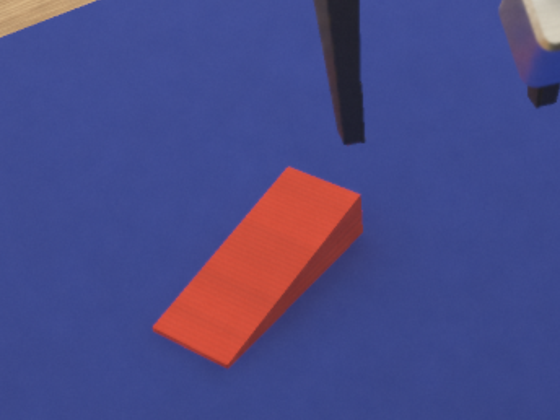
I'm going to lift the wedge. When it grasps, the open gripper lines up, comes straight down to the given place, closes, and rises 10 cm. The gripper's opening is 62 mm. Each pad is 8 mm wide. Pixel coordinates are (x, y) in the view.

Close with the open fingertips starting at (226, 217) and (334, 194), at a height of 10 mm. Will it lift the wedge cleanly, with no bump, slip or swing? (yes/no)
no
